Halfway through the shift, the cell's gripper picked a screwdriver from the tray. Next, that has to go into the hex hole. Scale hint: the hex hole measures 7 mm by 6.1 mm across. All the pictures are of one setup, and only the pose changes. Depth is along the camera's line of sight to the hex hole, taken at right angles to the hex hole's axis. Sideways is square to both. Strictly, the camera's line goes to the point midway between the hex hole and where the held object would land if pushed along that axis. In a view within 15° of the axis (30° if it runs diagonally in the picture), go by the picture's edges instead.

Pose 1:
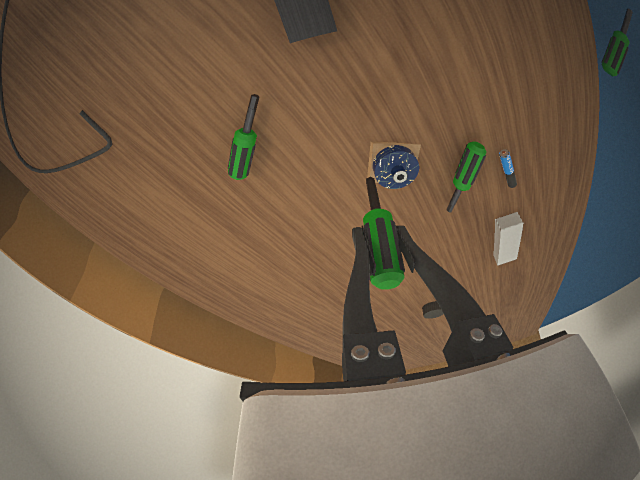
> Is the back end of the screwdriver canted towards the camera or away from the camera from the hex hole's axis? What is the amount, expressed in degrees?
away, 5°
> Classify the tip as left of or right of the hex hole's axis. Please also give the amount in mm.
left, 22 mm
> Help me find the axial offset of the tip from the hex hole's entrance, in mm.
23 mm

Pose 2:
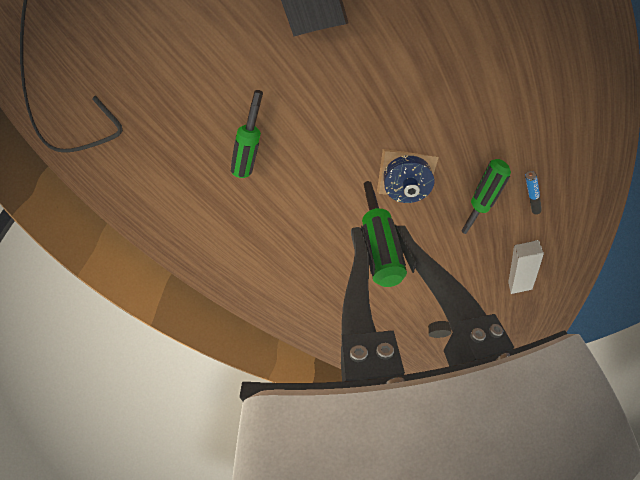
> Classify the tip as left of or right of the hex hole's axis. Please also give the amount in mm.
left, 31 mm
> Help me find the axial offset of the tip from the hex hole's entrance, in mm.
3 mm

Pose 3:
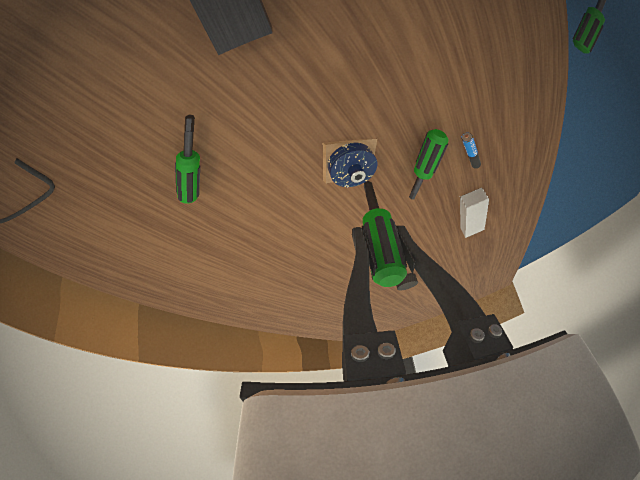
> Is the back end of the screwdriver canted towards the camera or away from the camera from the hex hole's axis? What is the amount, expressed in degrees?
towards, 12°
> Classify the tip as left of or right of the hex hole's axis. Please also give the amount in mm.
right, 4 mm
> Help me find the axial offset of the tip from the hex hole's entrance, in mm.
17 mm

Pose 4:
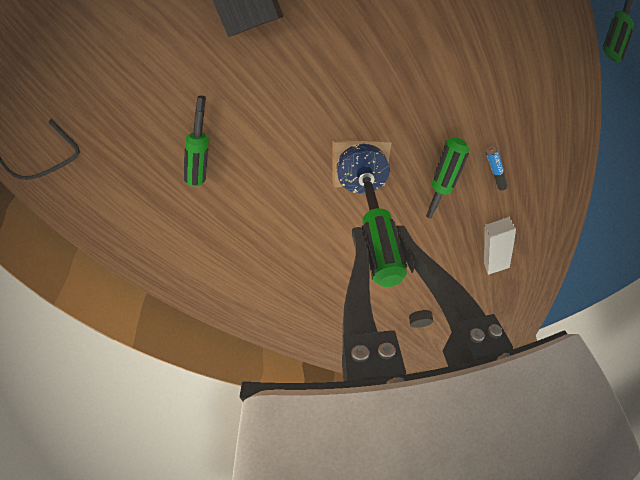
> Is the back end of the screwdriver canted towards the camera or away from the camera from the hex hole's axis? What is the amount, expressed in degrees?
0°
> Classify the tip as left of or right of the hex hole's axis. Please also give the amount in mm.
0 mm
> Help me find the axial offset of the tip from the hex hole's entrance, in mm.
4 mm

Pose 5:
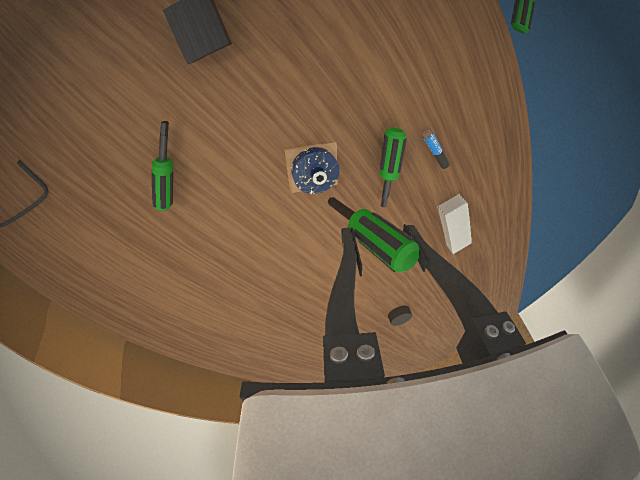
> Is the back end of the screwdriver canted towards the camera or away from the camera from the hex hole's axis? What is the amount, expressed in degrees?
towards, 2°
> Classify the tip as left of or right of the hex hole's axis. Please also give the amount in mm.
left, 1 mm
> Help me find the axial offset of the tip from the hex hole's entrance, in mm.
30 mm

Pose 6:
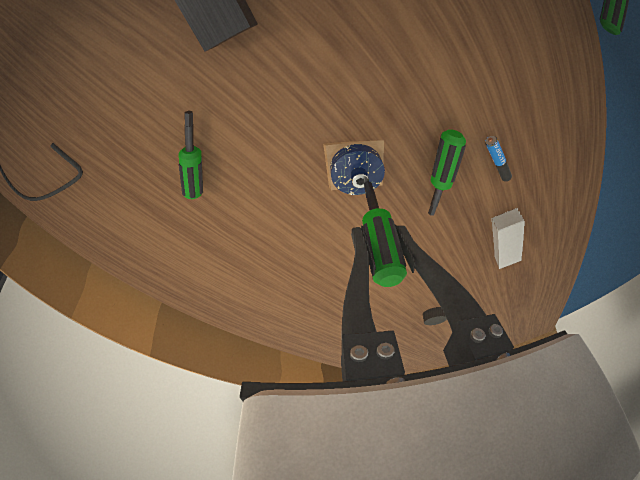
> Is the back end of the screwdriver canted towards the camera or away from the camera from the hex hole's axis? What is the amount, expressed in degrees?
0°
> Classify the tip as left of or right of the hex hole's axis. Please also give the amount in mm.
right, 4 mm
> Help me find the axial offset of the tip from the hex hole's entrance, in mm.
0 mm
